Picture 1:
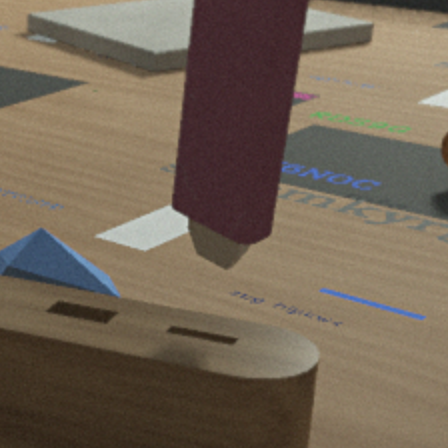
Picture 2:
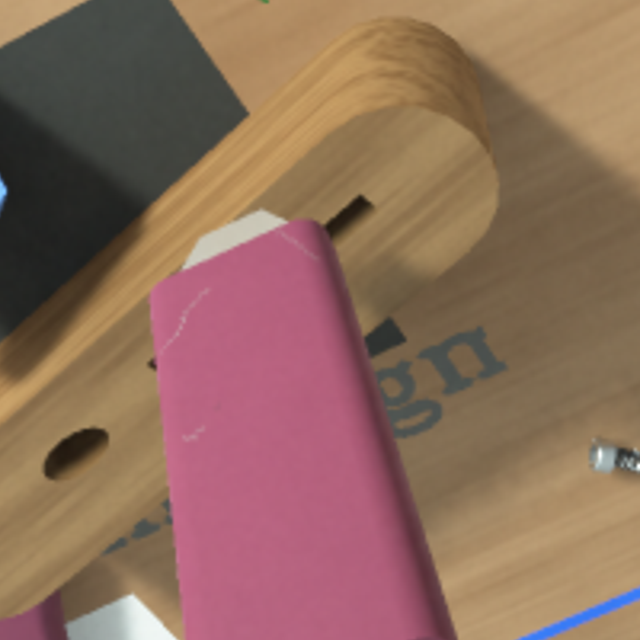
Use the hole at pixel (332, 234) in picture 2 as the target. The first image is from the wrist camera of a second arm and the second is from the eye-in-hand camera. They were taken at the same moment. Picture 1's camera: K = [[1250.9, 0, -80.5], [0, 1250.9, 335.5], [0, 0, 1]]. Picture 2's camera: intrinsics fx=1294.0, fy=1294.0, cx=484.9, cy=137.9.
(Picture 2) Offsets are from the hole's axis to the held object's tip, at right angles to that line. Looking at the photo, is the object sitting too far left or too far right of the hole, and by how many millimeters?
Too far left, 10 mm
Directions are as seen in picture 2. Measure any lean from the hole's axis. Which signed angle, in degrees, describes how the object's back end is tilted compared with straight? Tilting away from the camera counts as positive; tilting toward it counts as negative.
+2°
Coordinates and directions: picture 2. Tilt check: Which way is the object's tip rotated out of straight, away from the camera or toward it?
The tip is rotated 2° toward the camera.
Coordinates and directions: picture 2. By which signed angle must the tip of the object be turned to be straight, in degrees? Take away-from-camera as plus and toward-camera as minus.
+2°
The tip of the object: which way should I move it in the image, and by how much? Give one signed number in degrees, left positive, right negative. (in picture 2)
-11°
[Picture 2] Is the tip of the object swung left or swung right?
It's swung left.
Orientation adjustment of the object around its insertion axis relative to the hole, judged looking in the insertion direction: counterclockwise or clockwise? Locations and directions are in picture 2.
counterclockwise
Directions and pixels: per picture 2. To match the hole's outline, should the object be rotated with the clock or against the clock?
against
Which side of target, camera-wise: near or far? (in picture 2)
Near.
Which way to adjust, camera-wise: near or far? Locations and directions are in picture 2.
Far.
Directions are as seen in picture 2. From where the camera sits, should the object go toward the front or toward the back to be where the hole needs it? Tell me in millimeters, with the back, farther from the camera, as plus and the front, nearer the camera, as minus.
+5 mm
